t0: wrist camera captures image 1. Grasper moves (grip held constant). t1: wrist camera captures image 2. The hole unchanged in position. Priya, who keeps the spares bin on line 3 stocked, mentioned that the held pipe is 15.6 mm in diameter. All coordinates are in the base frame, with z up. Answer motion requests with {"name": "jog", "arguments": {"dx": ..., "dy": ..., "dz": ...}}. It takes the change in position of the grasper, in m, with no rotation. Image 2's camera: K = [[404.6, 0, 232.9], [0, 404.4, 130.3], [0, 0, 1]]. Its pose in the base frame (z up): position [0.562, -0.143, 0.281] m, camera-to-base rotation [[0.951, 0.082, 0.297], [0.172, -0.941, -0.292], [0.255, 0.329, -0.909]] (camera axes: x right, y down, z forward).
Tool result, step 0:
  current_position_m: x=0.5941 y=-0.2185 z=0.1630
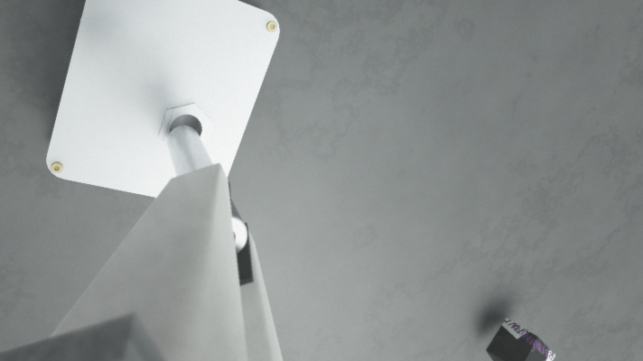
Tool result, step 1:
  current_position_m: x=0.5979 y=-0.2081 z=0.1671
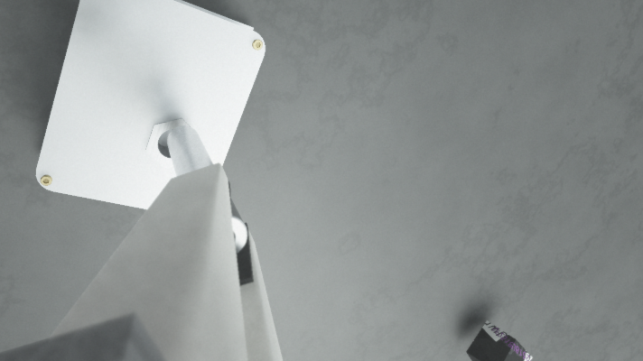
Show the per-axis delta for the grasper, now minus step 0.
x=0.0038 y=0.0104 z=0.0041
